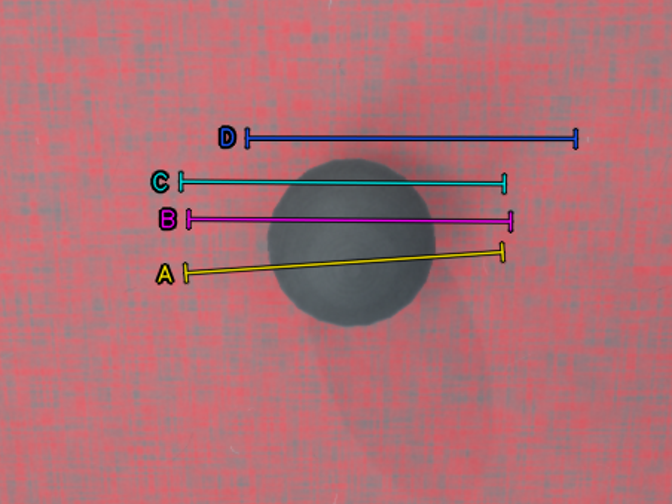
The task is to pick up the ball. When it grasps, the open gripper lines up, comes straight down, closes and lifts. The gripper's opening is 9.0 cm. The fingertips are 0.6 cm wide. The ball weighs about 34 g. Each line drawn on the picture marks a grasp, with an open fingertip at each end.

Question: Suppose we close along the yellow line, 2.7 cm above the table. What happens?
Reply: It's held firmly, and lifts cleanly.
